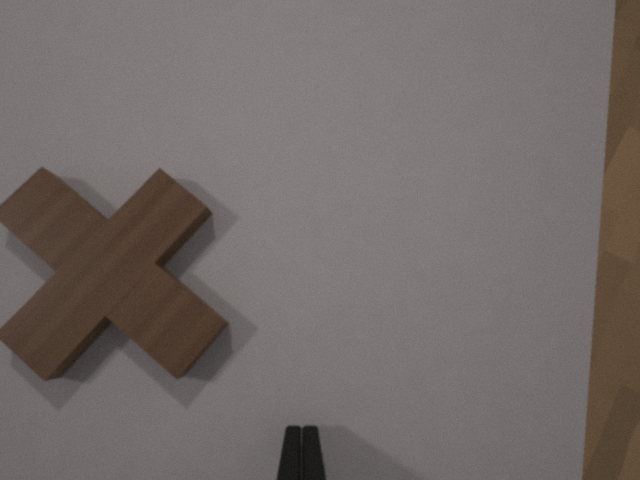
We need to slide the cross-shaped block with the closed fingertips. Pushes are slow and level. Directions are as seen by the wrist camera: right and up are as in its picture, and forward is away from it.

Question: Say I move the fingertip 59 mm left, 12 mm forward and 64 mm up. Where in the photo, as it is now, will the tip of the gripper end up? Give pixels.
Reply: (160, 270)

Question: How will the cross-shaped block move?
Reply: It slides, and turns counterclockwise by about 15° (seen from above).
